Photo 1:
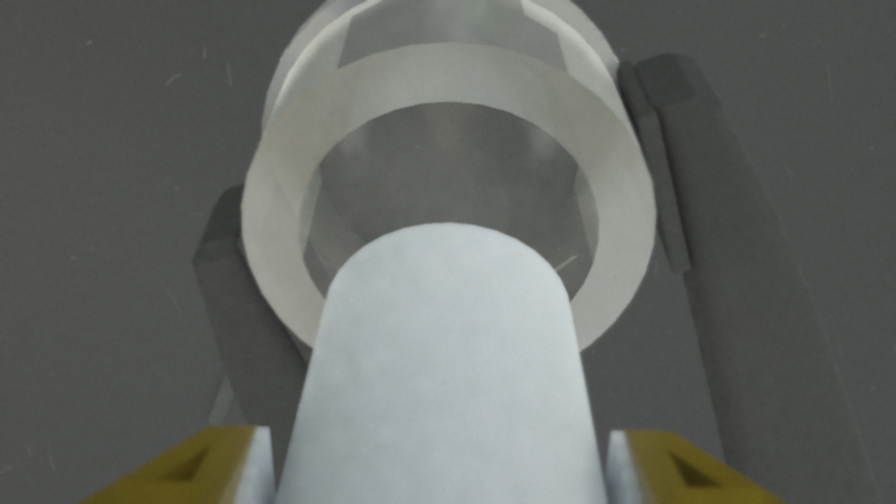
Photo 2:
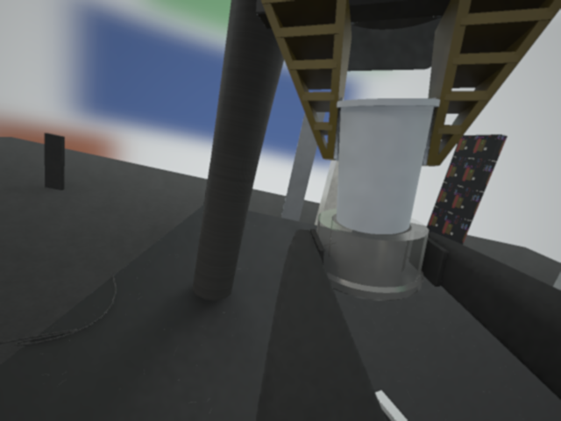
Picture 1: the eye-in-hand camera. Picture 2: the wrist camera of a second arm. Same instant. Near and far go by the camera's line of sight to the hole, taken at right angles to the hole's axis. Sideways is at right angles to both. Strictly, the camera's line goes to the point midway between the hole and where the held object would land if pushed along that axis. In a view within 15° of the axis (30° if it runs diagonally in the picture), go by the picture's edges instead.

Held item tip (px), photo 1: (447, 323)
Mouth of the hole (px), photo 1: (448, 239)
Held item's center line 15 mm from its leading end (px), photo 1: (444, 420)
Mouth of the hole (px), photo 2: (370, 221)
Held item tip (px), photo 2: (371, 220)
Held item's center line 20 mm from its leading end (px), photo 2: (377, 172)
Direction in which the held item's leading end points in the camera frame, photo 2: [0.00, 0.95, 0.32]
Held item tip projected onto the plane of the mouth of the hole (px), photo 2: (370, 227)
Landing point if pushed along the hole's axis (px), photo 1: (447, 306)
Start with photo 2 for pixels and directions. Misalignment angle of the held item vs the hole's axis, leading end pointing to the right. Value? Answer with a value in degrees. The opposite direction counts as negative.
+1
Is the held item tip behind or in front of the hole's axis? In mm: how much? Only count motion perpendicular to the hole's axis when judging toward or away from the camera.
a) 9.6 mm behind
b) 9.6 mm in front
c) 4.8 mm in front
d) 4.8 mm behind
b
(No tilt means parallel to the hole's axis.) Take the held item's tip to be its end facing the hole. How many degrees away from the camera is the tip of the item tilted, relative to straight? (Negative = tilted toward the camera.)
3°
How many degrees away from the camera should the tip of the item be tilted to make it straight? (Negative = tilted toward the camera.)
-3°
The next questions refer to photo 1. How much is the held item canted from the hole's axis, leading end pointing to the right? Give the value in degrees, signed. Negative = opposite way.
+1
